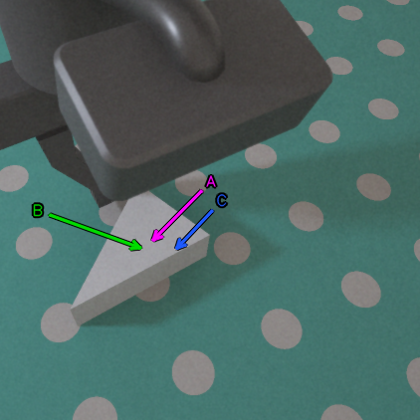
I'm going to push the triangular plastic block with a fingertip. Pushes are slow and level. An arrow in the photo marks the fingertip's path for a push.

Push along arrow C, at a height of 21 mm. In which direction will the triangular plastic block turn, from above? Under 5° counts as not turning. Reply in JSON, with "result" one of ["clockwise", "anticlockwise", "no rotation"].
{"result": "clockwise"}
